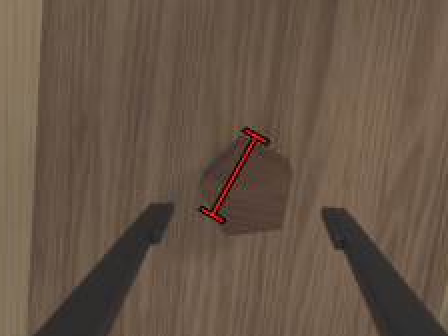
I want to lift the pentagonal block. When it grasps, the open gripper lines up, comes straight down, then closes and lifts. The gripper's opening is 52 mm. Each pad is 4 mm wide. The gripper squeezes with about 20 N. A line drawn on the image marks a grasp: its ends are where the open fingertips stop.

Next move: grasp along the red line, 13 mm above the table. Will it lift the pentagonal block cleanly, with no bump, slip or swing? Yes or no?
Yes
